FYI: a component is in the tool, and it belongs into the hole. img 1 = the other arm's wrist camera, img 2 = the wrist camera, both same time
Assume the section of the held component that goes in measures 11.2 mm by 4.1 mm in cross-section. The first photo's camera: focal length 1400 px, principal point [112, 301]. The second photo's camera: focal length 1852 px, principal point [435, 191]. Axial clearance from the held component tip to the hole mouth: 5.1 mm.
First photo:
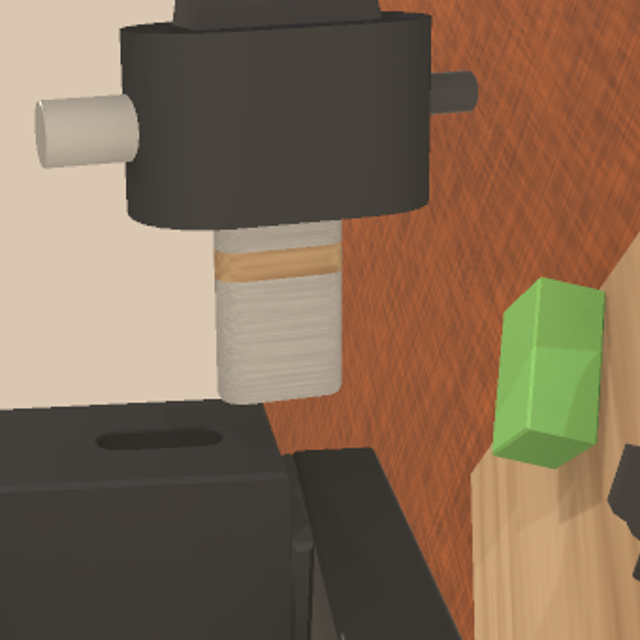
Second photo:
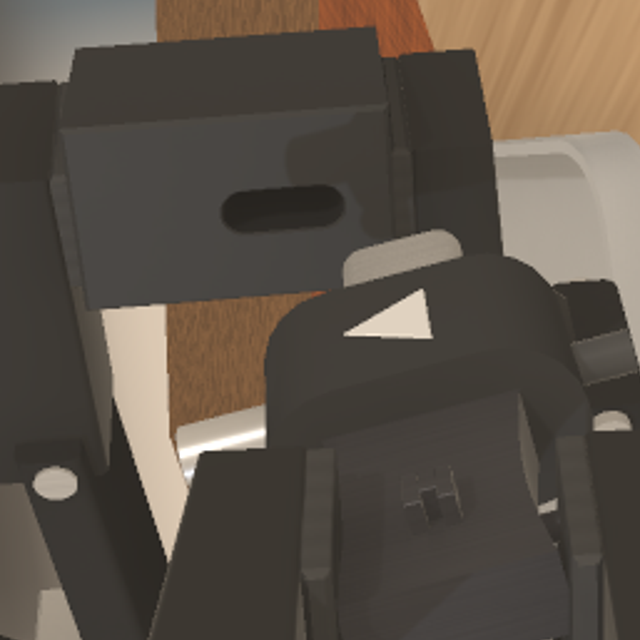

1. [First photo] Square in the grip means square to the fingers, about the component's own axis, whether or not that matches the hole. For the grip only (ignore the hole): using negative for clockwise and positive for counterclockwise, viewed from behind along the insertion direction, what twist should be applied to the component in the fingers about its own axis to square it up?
-11°

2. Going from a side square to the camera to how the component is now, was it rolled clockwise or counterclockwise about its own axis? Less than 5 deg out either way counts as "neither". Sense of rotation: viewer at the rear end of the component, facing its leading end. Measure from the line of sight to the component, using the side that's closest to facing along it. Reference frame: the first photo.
Counterclockwise

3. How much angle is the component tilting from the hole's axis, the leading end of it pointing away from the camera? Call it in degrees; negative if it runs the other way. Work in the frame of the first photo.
-1

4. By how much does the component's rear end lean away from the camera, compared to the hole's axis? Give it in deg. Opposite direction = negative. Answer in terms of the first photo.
1

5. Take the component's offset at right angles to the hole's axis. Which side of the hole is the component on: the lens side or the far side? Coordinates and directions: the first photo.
the lens side

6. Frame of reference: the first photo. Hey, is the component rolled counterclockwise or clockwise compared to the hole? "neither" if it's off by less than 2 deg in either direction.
Counterclockwise

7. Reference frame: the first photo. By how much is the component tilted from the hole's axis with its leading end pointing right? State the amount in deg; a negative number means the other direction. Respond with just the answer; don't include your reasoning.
0

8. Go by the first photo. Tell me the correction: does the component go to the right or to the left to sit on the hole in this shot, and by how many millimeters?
To the left, 10.8 millimeters

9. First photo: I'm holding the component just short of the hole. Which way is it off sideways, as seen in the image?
Right.

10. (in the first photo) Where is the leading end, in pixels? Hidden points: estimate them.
[280, 392]

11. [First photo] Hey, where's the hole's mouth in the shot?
[160, 438]

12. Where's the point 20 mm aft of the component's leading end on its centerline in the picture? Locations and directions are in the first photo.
[277, 166]

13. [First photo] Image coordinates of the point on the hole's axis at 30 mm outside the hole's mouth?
[147, 109]

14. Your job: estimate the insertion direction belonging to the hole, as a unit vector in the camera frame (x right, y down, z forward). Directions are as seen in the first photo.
[0.04, 0.96, 0.28]

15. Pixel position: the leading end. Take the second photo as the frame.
[401, 258]

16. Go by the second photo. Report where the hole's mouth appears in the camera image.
[283, 210]

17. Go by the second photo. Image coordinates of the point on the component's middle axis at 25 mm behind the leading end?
[423, 403]

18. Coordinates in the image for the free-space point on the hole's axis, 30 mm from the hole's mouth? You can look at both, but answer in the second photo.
[289, 385]

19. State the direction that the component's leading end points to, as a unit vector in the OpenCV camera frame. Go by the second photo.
[-0.09, -0.44, 0.90]

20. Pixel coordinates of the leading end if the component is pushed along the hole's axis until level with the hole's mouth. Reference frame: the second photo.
[397, 232]

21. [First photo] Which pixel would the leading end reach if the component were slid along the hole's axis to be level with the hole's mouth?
[280, 446]
